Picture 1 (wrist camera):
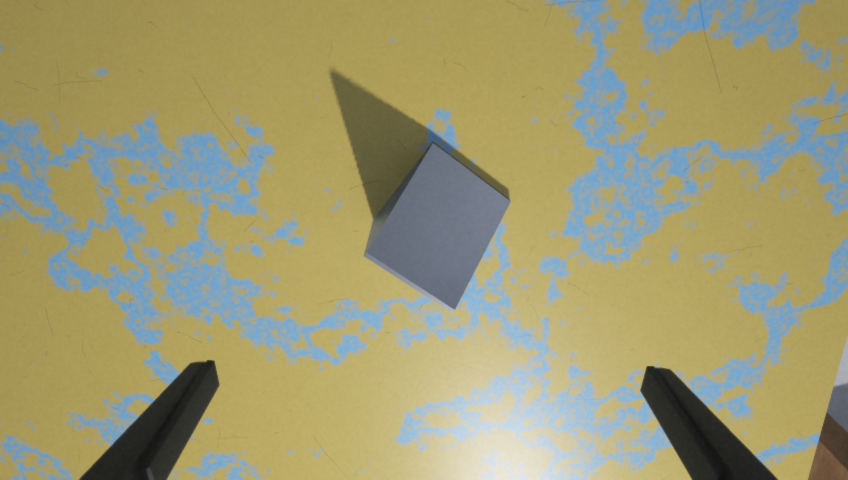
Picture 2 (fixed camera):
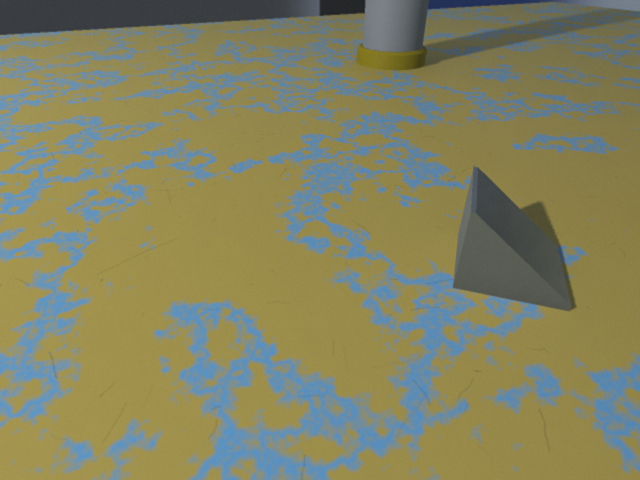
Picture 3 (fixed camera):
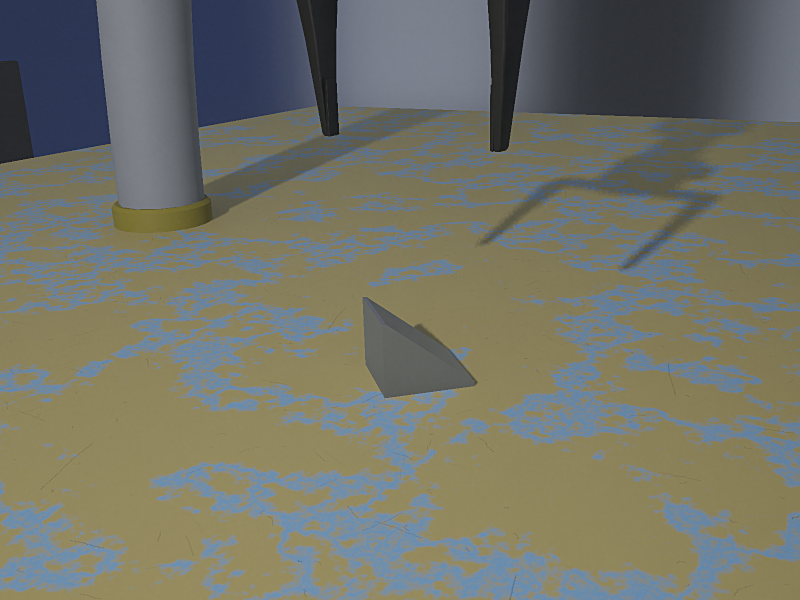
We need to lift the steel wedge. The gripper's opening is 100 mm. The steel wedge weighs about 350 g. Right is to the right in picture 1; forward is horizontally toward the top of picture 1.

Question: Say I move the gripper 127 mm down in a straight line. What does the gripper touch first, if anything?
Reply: The table
